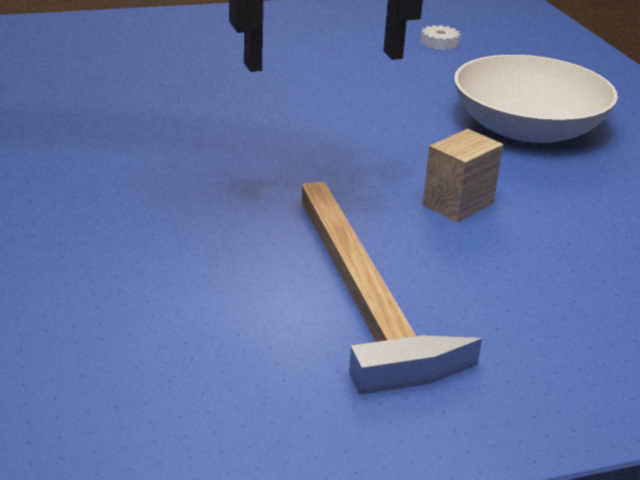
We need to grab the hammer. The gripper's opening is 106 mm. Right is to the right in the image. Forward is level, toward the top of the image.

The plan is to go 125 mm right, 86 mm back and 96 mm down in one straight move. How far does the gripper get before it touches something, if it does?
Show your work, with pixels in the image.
Path of the gripper's tip: (324, 61) to (482, 230)
Height above the table: 130 mm to 33 mm
Nothing is in the way.
Answer: All the way
